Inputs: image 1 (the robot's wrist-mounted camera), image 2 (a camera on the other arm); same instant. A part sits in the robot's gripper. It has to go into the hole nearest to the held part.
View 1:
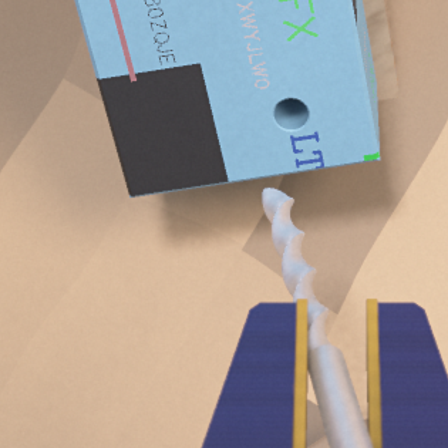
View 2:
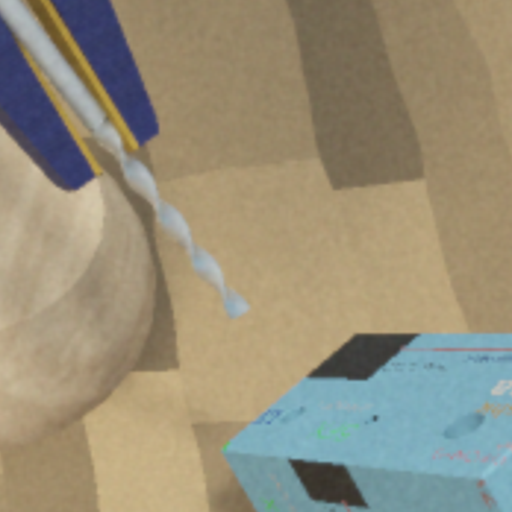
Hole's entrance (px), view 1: [291, 114]
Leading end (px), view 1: [276, 196]
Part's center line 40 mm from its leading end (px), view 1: [339, 406]
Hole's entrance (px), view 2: [292, 414]
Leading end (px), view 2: [240, 313]
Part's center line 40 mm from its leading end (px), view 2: [61, 76]
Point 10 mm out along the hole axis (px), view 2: [257, 353]
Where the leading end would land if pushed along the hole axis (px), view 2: [294, 408]
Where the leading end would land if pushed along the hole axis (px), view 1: [280, 123]

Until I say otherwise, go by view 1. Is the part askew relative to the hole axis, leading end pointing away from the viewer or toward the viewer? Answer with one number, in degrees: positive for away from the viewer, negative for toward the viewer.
6

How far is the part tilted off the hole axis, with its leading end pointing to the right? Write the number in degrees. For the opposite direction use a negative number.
-8

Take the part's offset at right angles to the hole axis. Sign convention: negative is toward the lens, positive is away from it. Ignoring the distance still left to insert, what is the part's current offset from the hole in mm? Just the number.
1.1

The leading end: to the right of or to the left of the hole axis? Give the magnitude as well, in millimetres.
Left, 1.0 mm

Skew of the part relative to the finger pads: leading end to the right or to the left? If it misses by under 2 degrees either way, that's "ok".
Left
